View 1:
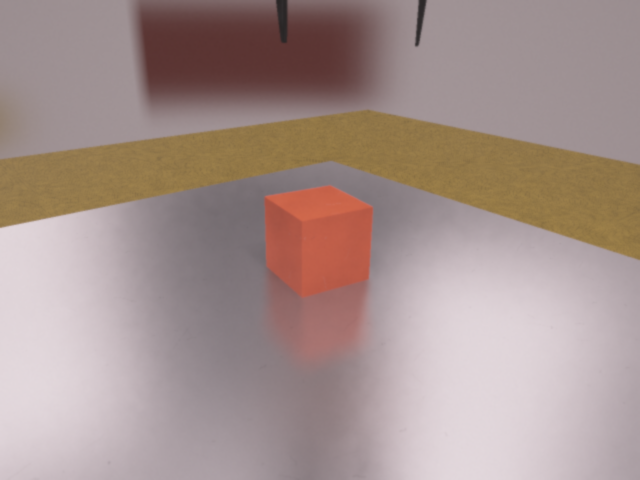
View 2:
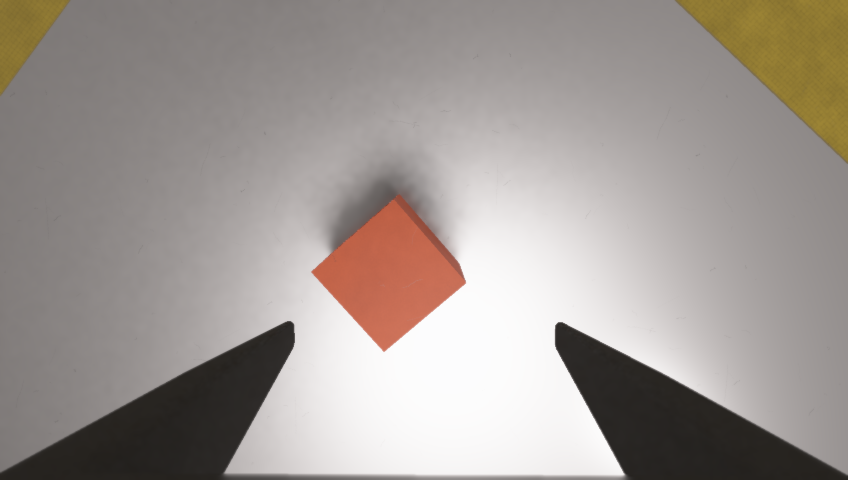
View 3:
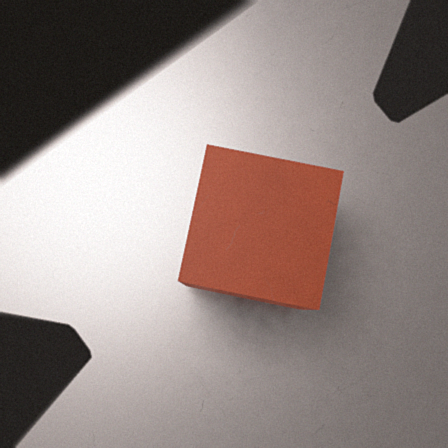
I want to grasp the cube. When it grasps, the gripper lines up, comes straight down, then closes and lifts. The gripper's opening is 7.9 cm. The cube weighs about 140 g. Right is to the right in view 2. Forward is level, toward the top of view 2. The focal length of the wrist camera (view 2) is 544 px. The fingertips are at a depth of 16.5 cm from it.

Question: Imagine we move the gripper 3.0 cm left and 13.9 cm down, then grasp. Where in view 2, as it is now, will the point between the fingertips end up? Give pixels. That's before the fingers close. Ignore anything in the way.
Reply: (370, 257)

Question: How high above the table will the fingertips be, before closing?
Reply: 1.6 cm

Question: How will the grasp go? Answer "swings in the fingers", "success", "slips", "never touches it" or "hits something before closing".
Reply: hits something before closing

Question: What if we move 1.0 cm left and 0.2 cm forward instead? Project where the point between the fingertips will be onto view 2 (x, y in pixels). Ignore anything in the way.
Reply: (392, 327)

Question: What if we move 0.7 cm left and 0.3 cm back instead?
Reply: (402, 343)

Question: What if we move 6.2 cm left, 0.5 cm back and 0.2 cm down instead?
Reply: (224, 347)

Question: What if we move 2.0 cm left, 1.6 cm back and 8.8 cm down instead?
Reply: (381, 309)

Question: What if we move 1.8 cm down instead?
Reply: (424, 317)

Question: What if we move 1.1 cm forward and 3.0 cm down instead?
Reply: (424, 278)

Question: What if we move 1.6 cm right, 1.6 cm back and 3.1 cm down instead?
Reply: (467, 350)

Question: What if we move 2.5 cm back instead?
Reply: (424, 411)
